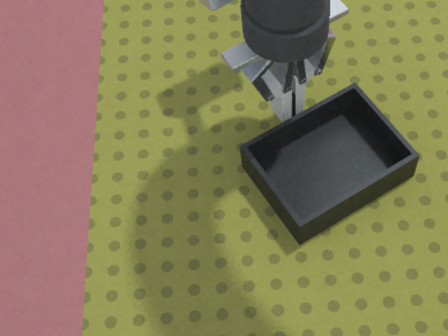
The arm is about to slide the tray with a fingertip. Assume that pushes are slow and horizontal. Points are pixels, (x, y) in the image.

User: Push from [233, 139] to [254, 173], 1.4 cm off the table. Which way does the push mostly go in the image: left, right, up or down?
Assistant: down

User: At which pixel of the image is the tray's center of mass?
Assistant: [328, 164]

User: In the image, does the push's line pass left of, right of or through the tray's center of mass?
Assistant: Left of it

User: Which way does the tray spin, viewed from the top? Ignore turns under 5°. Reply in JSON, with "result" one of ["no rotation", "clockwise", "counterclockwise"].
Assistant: {"result": "counterclockwise"}
